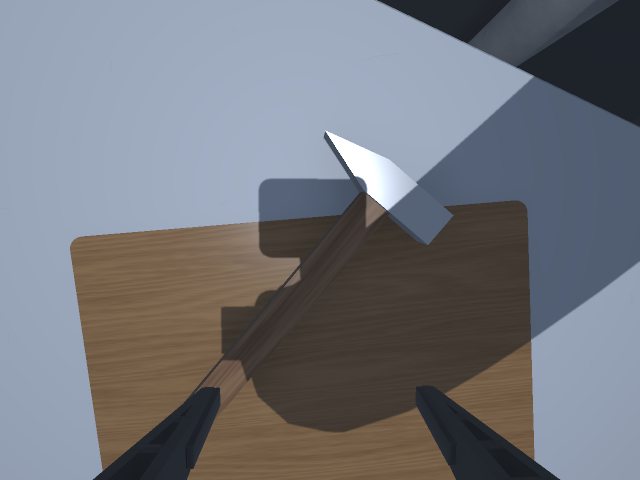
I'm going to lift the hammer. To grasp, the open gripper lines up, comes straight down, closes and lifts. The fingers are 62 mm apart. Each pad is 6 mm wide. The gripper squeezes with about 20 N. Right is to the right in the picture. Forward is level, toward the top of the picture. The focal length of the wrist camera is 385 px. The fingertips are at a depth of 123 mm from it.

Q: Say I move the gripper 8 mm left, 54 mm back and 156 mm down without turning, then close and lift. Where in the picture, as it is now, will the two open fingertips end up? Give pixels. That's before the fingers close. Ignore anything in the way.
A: [258, 360] and [343, 359]

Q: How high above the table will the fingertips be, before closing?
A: 9 mm

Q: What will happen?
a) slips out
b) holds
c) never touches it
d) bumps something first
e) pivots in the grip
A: d
